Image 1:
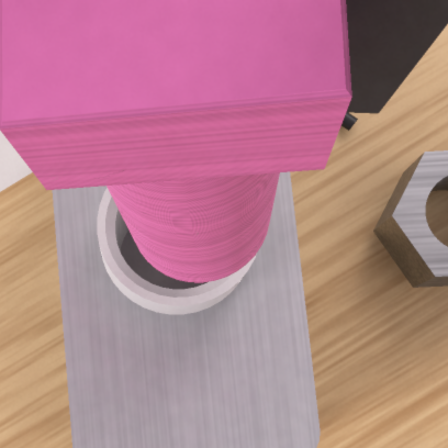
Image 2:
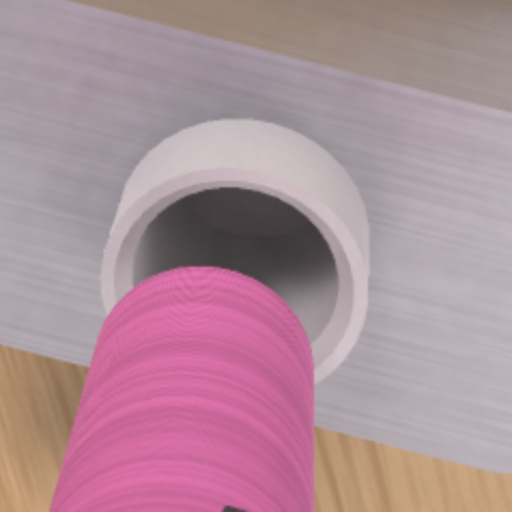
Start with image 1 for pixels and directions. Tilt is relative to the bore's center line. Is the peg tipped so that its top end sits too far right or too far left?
left
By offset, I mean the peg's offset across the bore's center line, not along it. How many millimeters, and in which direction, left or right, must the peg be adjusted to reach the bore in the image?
3 mm, left
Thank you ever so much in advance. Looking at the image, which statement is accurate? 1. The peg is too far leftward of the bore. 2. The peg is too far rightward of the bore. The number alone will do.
2
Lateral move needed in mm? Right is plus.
-3 mm
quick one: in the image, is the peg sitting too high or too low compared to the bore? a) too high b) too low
b
